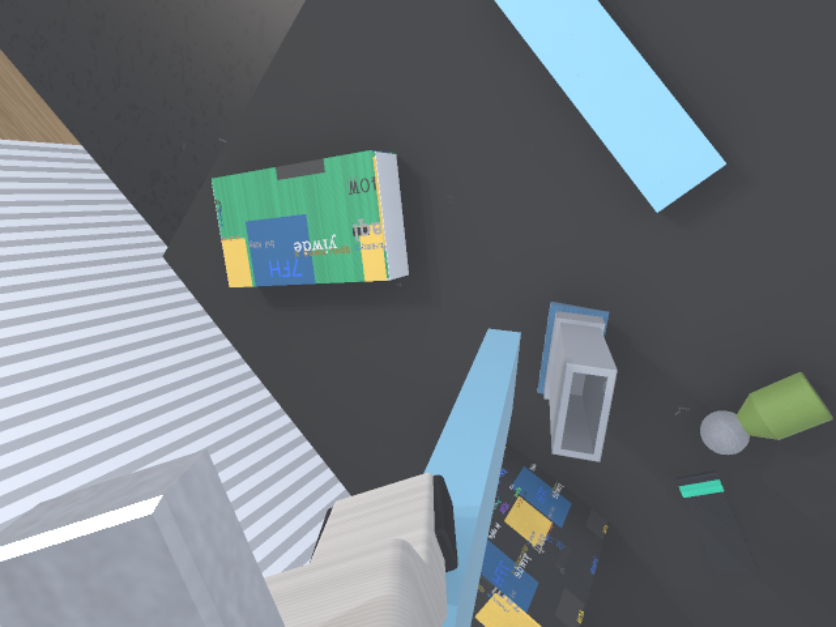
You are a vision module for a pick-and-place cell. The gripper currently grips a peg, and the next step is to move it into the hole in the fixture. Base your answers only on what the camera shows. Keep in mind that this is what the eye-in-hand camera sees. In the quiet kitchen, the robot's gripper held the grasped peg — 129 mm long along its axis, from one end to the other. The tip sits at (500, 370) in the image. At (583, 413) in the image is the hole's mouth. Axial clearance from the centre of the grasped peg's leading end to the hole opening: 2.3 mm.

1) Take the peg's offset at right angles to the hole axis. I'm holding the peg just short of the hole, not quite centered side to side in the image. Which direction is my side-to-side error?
Leftward.
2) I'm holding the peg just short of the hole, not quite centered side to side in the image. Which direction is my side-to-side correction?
Rightward.
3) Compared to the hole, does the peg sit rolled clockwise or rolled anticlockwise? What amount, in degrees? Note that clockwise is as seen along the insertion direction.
1 degree anticlockwise
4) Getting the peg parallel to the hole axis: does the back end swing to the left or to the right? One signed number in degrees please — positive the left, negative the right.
-2
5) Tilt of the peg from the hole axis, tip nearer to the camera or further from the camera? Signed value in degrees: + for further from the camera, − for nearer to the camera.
-1
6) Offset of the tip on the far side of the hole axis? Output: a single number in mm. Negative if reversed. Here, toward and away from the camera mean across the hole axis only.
-18
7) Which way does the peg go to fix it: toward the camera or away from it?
Away from the camera, 18 mm.
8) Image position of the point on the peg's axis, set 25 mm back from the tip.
(492, 397)
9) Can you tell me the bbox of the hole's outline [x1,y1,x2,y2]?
[560, 372, 607, 454]
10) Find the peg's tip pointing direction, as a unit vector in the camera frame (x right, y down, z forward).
[0.23, -0.26, 0.94]
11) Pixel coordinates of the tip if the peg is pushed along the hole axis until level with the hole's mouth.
(500, 368)
